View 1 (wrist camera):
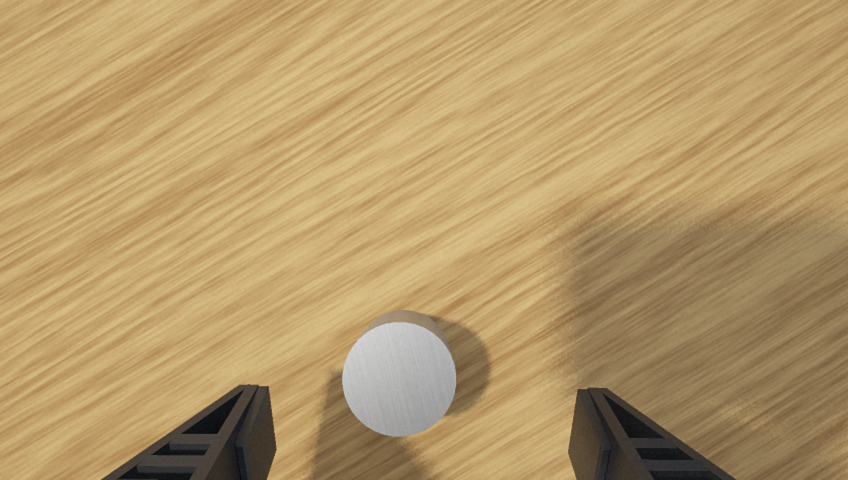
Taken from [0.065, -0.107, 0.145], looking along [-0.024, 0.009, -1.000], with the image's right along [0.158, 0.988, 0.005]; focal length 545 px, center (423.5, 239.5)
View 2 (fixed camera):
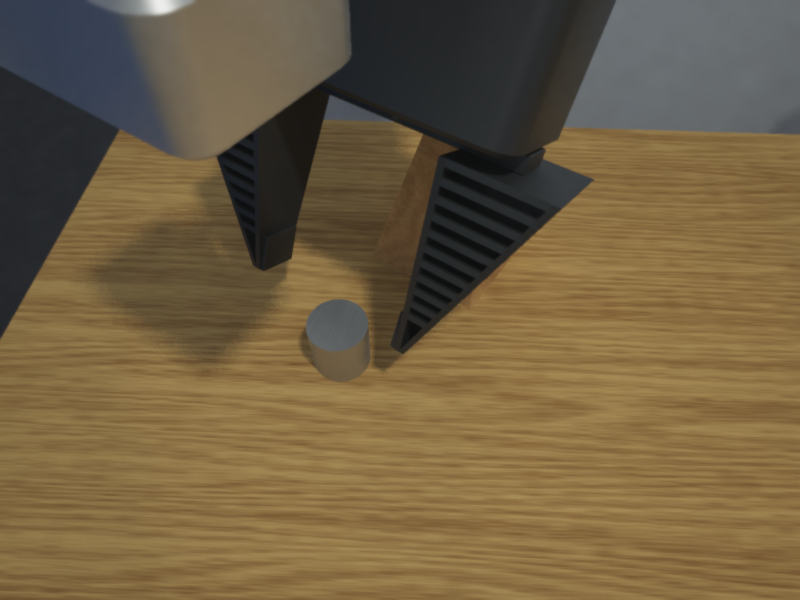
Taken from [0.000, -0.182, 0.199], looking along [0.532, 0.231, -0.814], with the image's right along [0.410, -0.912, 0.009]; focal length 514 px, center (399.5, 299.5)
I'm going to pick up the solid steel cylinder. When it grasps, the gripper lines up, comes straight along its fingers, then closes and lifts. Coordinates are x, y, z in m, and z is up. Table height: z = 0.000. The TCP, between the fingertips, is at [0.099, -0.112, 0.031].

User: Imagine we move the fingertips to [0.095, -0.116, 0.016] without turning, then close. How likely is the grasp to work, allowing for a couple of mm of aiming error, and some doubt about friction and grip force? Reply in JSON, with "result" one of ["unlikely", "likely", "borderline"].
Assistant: {"result": "likely"}
